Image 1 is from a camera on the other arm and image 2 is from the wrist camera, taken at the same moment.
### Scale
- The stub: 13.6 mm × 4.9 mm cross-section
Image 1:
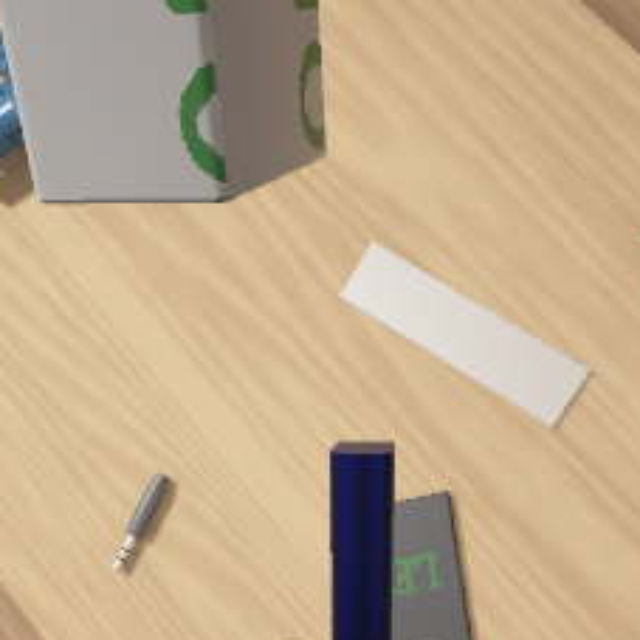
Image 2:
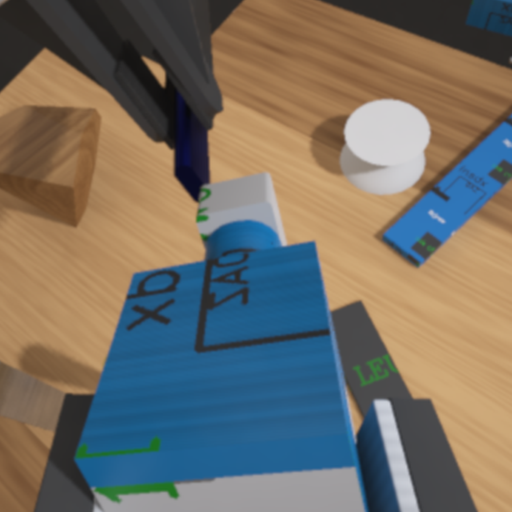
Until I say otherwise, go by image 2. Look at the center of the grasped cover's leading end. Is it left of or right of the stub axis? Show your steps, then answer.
Leading end at (247, 226), stub at (192, 184)
Gap along the axis ≈ 19.5 mm
Pushed straight on, it lands at (240, 165)
Its miss has a component of 48.8 px right
Scale that way ≈ 4.22 px/mm
Offset = 48.8 / 4.22 = 11.6 mm
Final answer: Right

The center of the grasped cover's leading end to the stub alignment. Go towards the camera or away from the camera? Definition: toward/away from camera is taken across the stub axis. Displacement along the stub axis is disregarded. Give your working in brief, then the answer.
Image 2: leading end at (247, 226), stub at (192, 184)
Image 1: leading end at (196, 178), stub at (364, 446)
Let g be the gap along the axis, d the offset away from image 2's camera, and s the offset to the right in image 2
s ≈ 11.6 mm
In image 2 it looks 8.9 mm out along the axis: 0.68 g + 0.73 d - 0.05 s = 8.9
In image 1 it looks 19.5 mm out along the axis: 1.0 g + 0.07 d + 0.03 s = 19.5
Solving: g = 19.5 mm, d = -5.2 mm
Final answer: Away

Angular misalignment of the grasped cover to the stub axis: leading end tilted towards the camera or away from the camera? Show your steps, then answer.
If it were straight, the grasped cover would be seen about 47° from end-on
It's seen about 31° from end-on
Its tail end leans 47 - 31 = 16° towards the camera, so its leading end points away from the camera
Final answer: Away

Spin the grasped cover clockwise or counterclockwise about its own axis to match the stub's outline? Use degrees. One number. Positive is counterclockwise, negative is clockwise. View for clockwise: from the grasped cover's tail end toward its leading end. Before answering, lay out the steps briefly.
Across its leading end, its midline runs from (214, 232) to (281, 219)
Matched to the stub, that would run from (217, 238) to (278, 213)
So it's rolled about 13° clockwise
Final answer: +13

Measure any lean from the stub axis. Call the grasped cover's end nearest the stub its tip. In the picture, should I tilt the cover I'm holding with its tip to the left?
Yes

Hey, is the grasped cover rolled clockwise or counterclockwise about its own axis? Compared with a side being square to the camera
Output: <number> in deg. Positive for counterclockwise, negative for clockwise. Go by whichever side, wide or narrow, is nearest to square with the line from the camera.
+14

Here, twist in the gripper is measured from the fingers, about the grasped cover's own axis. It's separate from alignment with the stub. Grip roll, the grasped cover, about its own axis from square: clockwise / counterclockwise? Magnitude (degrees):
17 degrees counterclockwise

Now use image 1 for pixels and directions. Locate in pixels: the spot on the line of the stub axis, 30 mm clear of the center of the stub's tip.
(366, 12)

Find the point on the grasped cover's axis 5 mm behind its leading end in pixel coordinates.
(186, 100)

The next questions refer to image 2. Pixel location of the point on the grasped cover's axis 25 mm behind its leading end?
(245, 301)

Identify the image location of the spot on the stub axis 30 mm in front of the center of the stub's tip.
(194, 284)

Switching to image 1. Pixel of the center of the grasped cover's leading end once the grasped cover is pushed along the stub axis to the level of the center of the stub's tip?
(208, 445)

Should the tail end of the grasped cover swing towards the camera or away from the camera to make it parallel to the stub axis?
Away

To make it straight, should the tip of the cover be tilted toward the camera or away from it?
The tip should be tilted 16° toward the camera.

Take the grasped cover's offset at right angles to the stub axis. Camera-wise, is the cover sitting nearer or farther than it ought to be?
farther
